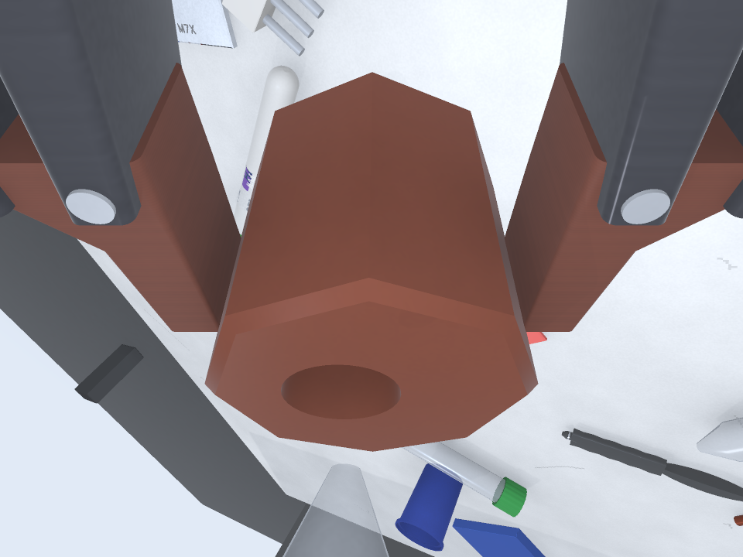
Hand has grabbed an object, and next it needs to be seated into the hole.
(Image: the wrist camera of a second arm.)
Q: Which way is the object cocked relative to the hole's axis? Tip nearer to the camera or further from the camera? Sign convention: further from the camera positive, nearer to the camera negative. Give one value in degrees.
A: 0
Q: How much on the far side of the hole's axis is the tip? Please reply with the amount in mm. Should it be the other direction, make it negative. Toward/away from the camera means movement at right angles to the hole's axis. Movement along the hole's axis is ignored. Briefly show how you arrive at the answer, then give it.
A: Tip at (345, 468), hole at (341, 394)
Gap along the axis ≈ 10.9 mm
Pushed straight in, it lands at (349, 390)
Its miss has a component of 4.2 px nearer to the camera
Scale that way ≈ 3.19 px/mm
Offset = 4.2 / 3.19 = 1.3 mm
=> -1.3
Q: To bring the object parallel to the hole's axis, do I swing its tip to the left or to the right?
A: left
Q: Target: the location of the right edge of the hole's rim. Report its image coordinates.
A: (400, 396)
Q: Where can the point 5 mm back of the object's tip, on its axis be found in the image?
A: (342, 510)
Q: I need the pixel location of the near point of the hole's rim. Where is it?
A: (342, 364)
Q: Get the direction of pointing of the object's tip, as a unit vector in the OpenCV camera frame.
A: [0.05, -0.76, 0.65]
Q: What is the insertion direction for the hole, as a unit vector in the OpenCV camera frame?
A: [0.00, -0.77, 0.64]
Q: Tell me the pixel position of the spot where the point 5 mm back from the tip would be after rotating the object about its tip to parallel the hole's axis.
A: (344, 511)
